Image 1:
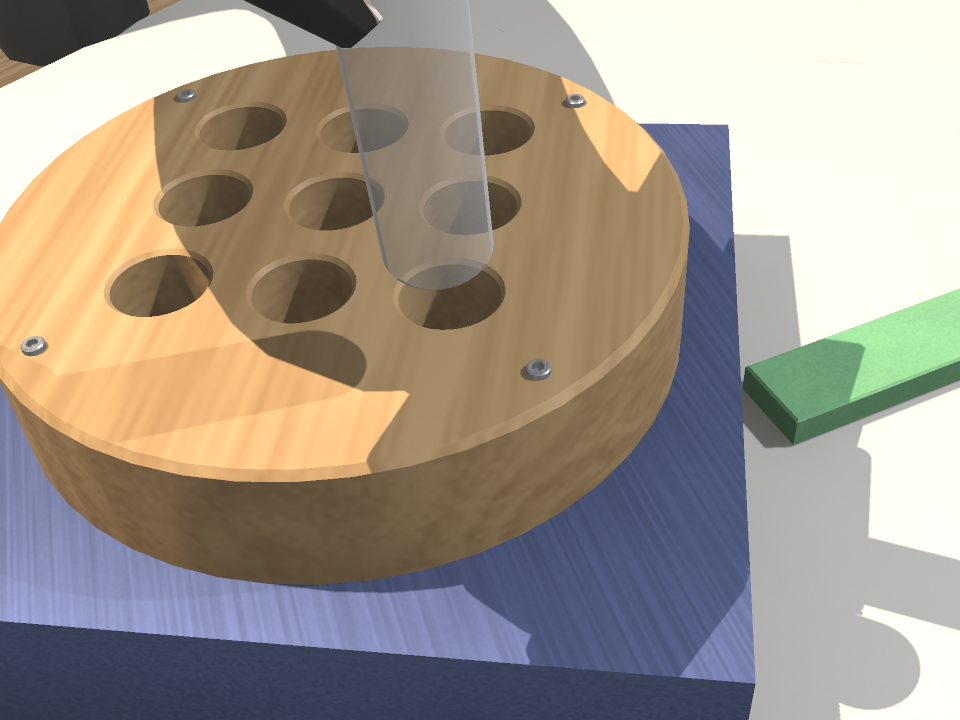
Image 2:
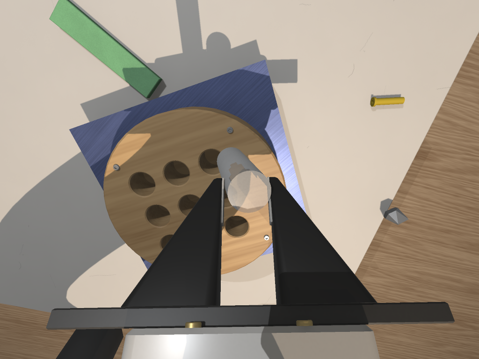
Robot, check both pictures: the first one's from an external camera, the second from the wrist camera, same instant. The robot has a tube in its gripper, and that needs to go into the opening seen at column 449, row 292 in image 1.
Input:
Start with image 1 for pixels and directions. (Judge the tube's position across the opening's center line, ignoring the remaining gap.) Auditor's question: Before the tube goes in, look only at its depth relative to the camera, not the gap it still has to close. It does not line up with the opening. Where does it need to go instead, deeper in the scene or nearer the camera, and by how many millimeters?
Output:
Deeper in the scene, 16.9 mm

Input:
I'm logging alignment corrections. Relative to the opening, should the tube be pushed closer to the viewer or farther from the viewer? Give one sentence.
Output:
It should be pushed farther from the viewer.

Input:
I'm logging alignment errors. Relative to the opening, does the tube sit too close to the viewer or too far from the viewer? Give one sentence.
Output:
It sits too close to the viewer.

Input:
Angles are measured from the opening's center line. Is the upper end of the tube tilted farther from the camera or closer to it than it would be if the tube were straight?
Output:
closer

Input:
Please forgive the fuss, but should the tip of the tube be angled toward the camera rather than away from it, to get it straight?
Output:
Yes

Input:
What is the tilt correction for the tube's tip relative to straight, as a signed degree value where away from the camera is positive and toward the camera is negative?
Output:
-10°

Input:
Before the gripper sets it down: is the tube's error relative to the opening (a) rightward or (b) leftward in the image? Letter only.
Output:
b

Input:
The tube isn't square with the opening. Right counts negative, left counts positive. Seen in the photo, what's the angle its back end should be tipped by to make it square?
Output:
-2°

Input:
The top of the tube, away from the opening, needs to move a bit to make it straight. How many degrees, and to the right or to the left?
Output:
2° to the right
